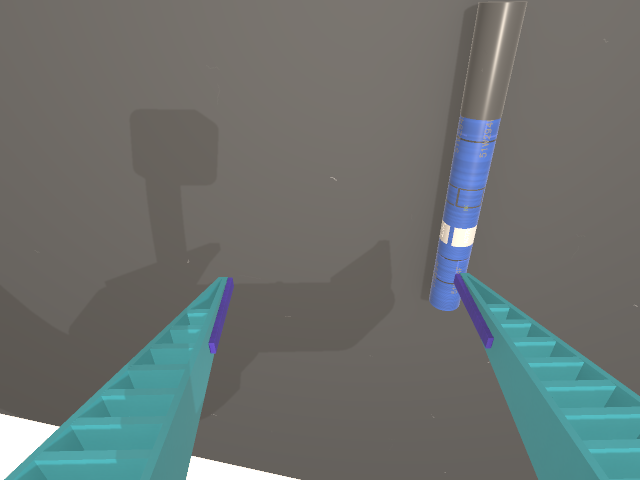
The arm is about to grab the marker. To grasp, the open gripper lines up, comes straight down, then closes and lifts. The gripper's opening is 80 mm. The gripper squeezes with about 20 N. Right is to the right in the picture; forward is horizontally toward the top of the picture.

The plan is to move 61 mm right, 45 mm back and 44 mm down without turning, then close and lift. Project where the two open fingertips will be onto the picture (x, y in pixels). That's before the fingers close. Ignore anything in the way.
(376, 297) and (530, 294)

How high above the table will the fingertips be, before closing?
15 mm

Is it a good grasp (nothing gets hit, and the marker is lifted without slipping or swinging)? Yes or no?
No
